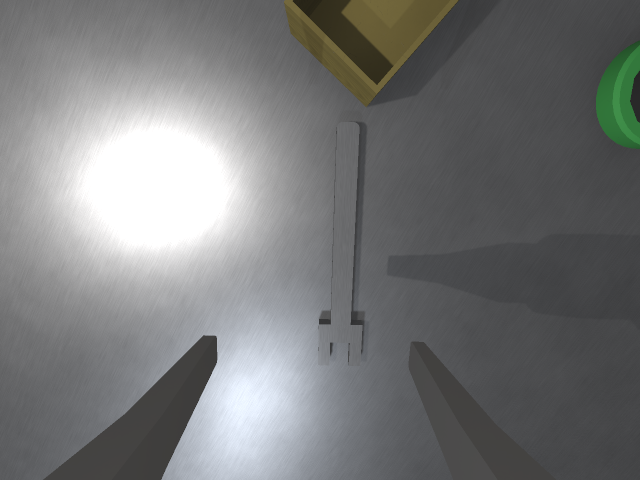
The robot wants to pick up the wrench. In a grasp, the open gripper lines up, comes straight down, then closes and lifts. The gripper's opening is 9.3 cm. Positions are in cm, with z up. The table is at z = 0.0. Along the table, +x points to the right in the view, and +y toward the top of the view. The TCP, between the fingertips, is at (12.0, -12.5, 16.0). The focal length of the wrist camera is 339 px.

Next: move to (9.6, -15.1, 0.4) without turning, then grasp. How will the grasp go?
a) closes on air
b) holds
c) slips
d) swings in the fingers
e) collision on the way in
e

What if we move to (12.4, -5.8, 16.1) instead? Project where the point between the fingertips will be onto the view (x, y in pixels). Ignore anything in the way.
(321, 213)
